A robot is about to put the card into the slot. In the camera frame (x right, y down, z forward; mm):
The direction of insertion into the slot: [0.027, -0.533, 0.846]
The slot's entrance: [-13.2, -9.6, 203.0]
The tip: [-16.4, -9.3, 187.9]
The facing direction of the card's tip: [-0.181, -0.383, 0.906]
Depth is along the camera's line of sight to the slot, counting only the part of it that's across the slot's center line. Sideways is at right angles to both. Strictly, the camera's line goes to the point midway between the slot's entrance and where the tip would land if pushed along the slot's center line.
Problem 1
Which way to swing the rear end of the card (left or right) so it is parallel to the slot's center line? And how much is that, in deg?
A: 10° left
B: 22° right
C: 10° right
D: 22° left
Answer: A

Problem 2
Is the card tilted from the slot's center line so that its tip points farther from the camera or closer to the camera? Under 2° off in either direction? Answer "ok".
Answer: farther

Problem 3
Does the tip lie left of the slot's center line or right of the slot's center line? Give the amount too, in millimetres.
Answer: left, 4 mm

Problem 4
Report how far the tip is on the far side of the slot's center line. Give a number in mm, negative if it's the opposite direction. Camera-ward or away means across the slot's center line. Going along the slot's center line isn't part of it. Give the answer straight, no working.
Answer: -7
